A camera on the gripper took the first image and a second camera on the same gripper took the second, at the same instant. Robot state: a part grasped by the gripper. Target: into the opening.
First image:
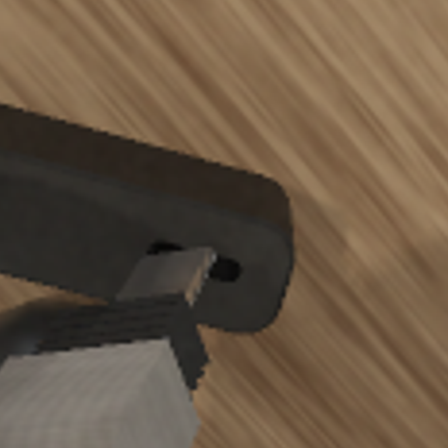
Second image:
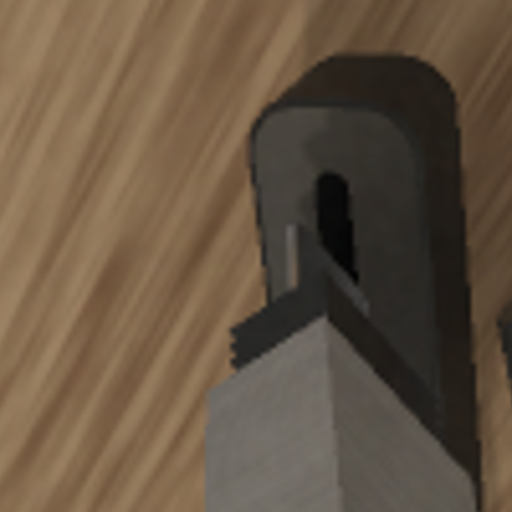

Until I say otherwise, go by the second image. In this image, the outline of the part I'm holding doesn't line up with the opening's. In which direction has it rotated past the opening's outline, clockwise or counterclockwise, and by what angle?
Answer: Counterclockwise, 31°.
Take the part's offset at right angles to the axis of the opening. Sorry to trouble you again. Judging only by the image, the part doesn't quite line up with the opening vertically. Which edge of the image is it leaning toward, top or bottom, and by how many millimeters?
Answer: Bottom, 1.9 mm
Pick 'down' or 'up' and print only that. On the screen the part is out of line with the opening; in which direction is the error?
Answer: down
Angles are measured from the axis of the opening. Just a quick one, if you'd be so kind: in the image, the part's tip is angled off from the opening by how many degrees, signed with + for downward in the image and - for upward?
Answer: -11°
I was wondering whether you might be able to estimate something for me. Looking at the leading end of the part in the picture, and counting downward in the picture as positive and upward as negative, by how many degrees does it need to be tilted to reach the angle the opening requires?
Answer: +11°
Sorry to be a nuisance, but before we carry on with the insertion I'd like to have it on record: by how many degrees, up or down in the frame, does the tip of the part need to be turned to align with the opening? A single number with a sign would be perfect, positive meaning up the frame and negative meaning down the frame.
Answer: -11°
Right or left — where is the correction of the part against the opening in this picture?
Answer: Right
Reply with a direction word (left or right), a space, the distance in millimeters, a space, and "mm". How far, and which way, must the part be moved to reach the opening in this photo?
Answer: right 0.6 mm
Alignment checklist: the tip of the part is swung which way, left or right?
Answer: left
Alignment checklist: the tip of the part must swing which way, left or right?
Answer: right
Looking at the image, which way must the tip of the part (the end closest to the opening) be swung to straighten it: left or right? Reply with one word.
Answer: right
